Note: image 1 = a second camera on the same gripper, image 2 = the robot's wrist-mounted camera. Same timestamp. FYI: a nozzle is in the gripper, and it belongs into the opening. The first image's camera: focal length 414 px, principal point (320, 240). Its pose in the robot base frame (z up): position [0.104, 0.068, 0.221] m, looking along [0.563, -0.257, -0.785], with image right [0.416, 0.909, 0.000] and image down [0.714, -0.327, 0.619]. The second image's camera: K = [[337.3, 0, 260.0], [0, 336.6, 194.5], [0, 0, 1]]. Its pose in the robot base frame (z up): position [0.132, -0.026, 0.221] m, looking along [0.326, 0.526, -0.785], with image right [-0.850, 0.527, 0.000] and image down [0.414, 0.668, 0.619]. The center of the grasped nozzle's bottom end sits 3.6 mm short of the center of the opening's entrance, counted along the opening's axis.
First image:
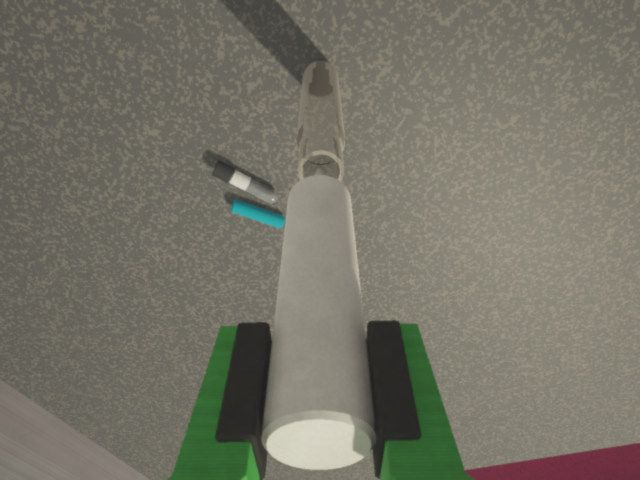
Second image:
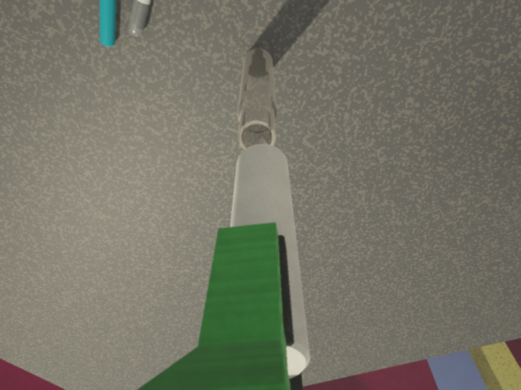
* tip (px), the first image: (319, 170)
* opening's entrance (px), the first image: (320, 171)
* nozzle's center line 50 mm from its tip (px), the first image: (319, 262)
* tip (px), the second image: (261, 140)
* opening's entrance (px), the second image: (256, 138)
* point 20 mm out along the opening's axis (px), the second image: (256, 161)
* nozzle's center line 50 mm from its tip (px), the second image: (262, 214)
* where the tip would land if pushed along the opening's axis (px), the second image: (261, 136)
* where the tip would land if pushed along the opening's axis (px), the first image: (319, 166)
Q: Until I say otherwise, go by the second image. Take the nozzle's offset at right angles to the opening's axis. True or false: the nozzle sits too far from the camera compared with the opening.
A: False
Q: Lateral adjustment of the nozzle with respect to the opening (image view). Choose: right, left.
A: Left
